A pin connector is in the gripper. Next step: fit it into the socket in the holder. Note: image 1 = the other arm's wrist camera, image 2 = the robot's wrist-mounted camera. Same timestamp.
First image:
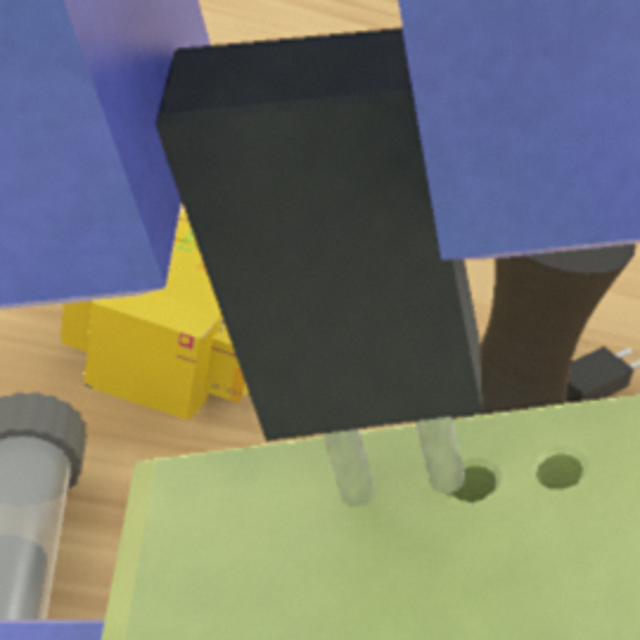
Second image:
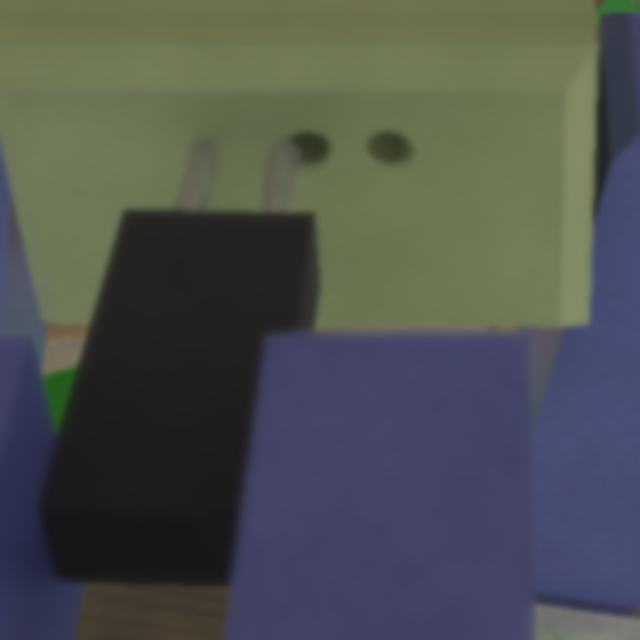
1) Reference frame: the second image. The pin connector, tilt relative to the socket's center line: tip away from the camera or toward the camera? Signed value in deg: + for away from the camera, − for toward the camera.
+1
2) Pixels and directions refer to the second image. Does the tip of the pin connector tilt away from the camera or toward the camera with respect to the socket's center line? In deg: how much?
away, 1 degree
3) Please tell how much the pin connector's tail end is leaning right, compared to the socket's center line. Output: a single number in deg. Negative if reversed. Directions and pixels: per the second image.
-1
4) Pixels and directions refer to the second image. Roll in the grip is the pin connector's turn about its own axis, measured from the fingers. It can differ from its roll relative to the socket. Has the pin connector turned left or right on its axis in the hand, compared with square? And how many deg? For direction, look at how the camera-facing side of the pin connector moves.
right, 1 degree
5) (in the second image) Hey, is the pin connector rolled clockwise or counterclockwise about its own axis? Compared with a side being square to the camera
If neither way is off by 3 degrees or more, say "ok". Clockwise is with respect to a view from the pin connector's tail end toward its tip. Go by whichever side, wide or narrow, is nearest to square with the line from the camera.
counterclockwise
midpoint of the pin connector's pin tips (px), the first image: (403, 486)
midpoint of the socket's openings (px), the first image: (515, 474)
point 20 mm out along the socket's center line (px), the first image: (473, 210)
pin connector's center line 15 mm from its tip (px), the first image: (352, 293)
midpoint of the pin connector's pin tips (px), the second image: (244, 151)
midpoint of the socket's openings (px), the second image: (347, 151)
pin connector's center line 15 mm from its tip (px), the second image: (204, 337)
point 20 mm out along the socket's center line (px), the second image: (315, 412)
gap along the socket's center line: 0.0 cm
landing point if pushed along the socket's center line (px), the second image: (245, 149)
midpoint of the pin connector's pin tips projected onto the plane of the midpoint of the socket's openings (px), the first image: (403, 488)
